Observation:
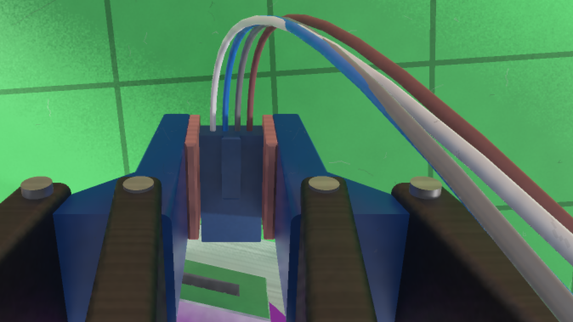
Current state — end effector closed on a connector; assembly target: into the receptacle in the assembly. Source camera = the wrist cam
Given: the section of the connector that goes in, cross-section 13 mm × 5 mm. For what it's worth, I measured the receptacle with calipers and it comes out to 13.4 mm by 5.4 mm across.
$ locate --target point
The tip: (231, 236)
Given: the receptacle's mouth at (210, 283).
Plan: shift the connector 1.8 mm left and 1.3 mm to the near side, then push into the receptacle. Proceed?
No. Tilt the connector's rear end 13° right and 11° to the far side, pivoting on its tip. Then make that move, and push it straight in.

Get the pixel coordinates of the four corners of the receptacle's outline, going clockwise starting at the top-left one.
(182, 271), (239, 284), (239, 296), (180, 283)

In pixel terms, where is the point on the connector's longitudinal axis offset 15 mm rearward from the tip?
(231, 176)

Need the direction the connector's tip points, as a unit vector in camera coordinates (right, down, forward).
[0.00, 0.92, 0.40]

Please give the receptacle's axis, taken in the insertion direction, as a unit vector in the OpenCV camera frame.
[-0.24, 0.94, 0.24]

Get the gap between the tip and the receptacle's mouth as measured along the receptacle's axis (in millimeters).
11.8

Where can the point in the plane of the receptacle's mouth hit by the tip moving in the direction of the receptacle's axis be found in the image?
(218, 283)

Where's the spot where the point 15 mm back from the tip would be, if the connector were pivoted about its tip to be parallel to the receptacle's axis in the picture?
(247, 174)
